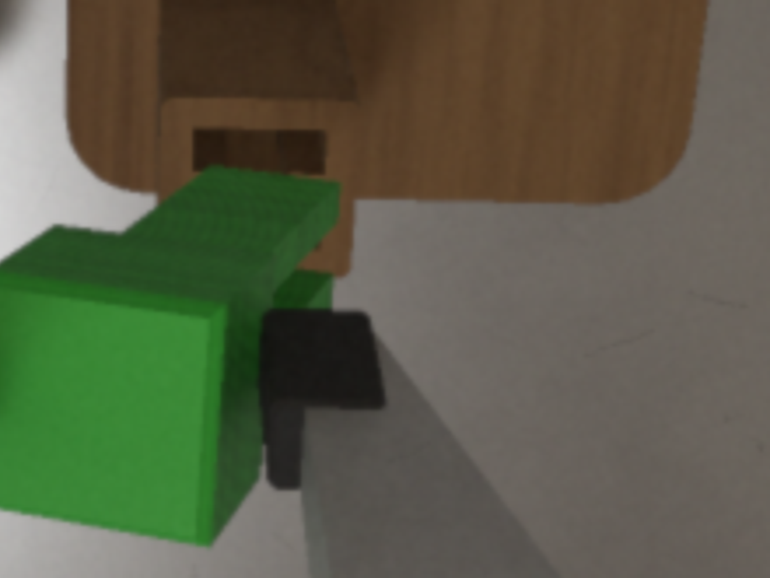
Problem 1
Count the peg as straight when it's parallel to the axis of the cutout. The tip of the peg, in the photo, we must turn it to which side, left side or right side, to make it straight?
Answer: left
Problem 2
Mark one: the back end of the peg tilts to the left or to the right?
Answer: left
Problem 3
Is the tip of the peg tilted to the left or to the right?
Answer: The tip is tilted to the right.
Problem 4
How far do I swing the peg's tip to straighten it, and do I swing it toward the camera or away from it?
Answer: 16°, toward the camera
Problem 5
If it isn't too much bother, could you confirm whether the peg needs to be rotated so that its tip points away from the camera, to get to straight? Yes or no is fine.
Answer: No
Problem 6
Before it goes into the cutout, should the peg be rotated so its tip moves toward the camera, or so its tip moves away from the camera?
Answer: It should be rotated so its tip moves toward the camera.
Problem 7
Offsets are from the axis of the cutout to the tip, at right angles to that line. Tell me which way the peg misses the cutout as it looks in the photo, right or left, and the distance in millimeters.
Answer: Right, 1 millimeter
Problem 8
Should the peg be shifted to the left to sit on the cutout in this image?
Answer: Yes
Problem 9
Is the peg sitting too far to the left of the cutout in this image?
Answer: No
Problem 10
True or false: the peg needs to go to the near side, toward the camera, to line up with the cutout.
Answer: False
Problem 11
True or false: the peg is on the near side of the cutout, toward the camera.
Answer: True
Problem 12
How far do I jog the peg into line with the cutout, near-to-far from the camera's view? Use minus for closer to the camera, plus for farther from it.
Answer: +4 mm
